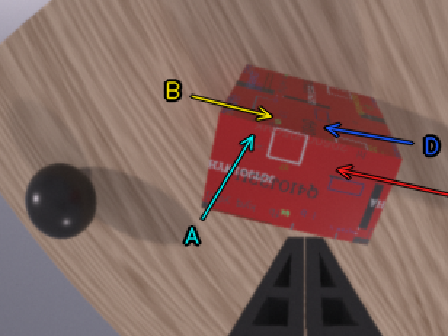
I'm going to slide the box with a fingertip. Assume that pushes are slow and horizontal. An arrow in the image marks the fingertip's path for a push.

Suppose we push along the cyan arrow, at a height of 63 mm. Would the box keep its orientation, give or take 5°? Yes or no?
No
